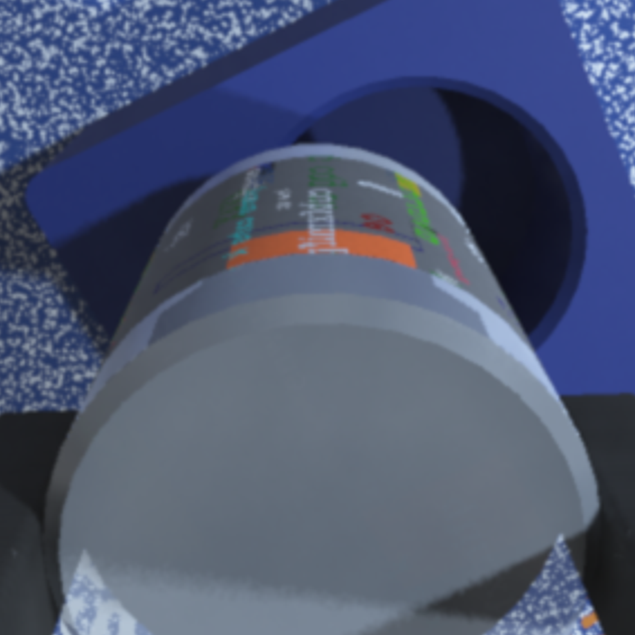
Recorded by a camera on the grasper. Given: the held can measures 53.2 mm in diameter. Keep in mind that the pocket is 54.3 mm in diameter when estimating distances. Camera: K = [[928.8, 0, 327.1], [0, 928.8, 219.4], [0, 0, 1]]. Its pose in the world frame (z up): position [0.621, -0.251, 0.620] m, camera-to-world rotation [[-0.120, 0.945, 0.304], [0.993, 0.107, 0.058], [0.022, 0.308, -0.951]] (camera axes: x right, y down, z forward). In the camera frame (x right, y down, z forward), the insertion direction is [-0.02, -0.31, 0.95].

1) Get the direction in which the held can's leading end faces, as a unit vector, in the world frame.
[0.01, 0.00, -1.00]

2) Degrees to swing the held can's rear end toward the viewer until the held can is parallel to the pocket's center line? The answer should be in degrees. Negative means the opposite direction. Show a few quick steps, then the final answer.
If it were straight, the held can would be seen about 23° from end-on
It's seen about 23° from end-on
Its rear end leans 23 - 23 = 0°
Final answer: 0

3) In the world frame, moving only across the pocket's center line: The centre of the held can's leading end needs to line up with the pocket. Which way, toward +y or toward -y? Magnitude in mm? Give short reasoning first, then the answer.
Move to the right ≈ 17.4 mm, along [-0.29, 0.96, 0.00]
Move away from the viewer ≈ -2.5 mm, along [0.96, 0.29, 0.00]
y: 17.4 × 0.96 + -2.5 × 0.29 = 16.0 mm
Final answer: +y, 16.0 mm

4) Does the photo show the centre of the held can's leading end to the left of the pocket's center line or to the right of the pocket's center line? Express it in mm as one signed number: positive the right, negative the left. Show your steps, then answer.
Leading end at (316, 306), pocket at (415, 248)
Gap along the axis ≈ 11.3 mm
Pushed straight in, it lands at (316, 279)
Its miss has a component of 102.7 px to the left
Scale that way ≈ 5.91 px/mm
Offset = 102.7 / 5.91 = 17.4 mm
Final answer: -17.4

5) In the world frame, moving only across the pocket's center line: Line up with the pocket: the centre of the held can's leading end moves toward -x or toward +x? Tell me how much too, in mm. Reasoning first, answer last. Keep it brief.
Move to the right ≈ 17.4 mm, along [-0.29, 0.96, 0.00]
Move away from the viewer ≈ -2.5 mm, along [0.96, 0.29, 0.00]
x: 17.4 × -0.29 + -2.5 × 0.96 = -7.4 mm
Final answer: -x, 7.4 mm

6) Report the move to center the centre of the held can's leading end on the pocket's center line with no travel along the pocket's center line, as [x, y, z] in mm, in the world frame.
[-7.4, 15.9, 0.0]

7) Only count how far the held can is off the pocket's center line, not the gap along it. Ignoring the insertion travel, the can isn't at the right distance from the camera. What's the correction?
Bring it closer to the camera.
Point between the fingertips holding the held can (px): (320, 454)
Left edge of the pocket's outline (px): (257, 275)
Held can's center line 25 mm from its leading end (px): (318, 378)
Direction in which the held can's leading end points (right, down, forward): [-0.02, -0.30, 0.95]
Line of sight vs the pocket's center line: 21 degrees
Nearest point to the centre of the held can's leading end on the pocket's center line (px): (423, 273)
